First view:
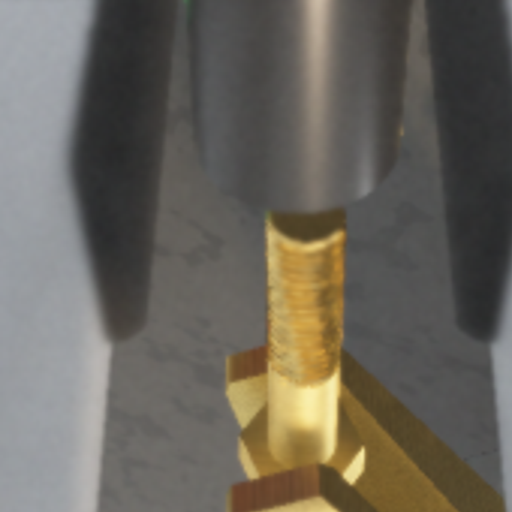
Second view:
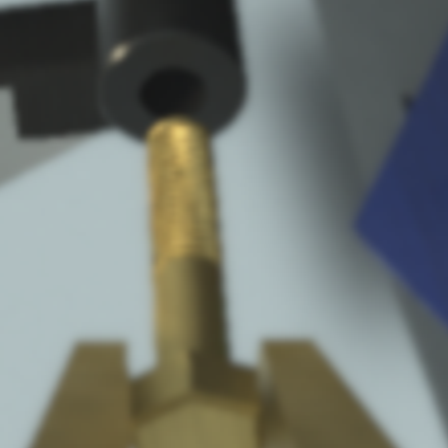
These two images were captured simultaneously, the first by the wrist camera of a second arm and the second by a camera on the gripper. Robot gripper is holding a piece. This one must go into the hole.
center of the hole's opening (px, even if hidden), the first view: (297, 139)
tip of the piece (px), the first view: (306, 214)
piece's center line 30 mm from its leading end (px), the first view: (301, 453)
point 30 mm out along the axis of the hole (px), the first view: (293, 402)
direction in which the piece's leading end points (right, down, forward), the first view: [0.01, -0.80, -0.60]
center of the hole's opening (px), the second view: (173, 94)
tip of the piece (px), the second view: (180, 143)
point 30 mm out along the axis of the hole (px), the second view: (187, 342)
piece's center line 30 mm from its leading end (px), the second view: (196, 417)
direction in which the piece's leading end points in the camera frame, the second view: [-0.01, -0.66, 0.75]
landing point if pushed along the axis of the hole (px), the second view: (176, 87)
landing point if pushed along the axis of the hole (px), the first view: (308, 136)

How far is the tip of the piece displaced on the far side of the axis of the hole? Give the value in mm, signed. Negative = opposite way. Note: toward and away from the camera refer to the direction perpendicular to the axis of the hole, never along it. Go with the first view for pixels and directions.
0

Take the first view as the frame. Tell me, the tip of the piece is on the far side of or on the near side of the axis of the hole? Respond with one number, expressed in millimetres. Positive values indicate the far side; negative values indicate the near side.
0

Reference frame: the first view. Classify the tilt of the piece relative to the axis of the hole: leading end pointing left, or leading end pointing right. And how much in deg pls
0°

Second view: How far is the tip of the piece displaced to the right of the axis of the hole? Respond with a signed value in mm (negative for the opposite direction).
0

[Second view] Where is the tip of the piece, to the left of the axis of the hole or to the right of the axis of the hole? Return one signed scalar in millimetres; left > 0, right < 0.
0
